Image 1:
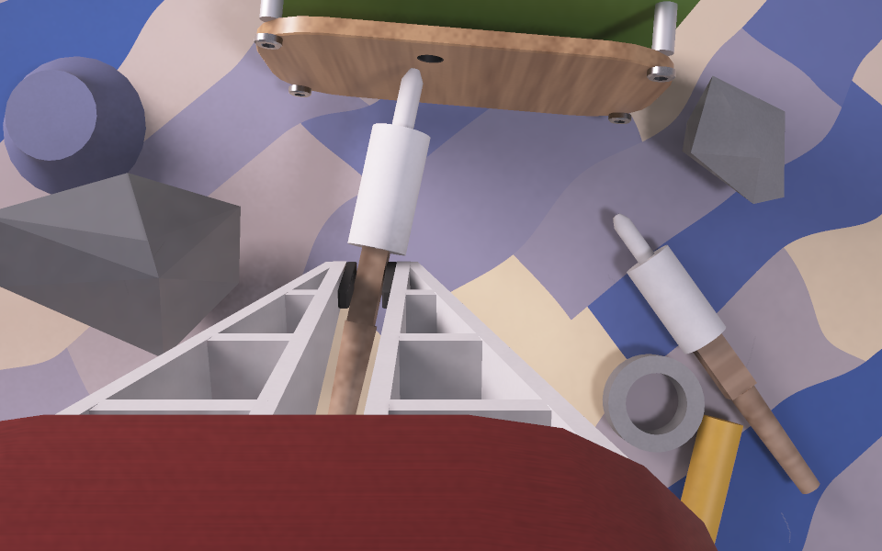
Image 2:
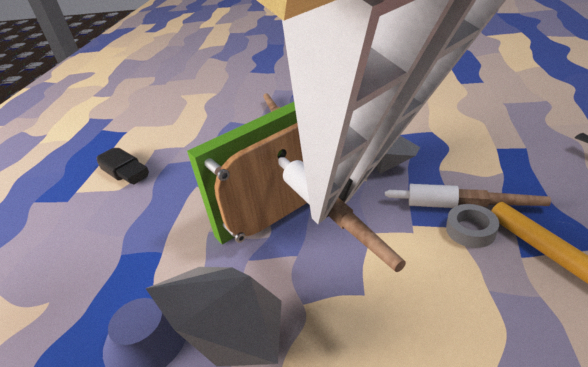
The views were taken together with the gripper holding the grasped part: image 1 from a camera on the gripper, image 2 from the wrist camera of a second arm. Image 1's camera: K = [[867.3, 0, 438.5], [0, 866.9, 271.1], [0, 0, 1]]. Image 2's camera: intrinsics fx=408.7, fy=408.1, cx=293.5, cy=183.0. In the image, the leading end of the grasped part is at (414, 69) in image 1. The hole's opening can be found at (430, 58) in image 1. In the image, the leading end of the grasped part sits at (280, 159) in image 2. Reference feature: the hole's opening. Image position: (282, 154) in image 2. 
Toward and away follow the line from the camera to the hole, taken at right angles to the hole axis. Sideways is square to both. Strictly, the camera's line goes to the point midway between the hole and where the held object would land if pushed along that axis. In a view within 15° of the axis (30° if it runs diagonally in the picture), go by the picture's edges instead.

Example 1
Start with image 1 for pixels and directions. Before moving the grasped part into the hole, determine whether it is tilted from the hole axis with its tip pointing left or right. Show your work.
Tip at (414, 69)
50 mm back along its center line: (370, 277)
If it were straight, that would be at (396, 281)
The difference has a component of 25.9 px left
At about 4.31 px/mm, that's 25.9 / 4.31 = 6.0 mm
Its back end leans asin(6.0 / 50) = 7° that way, so its tip points right
Answer: Right
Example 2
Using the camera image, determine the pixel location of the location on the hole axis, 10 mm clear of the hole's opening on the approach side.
(426, 100)
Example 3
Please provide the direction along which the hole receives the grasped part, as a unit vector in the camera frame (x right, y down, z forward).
[0.08, -1.00, 0.04]
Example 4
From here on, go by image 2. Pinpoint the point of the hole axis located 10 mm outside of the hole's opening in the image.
(293, 161)
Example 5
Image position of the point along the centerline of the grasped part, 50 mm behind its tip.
(333, 206)
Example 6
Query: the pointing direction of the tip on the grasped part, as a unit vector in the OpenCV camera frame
[-0.52, -0.48, 0.71]
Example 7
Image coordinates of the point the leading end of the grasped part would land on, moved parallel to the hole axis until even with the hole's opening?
(277, 157)
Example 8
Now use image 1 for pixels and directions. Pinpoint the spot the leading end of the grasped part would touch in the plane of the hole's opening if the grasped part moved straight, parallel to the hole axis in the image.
(415, 58)
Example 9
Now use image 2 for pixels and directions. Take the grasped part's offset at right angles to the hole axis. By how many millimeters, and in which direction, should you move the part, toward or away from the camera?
1.8 mm away from the camera
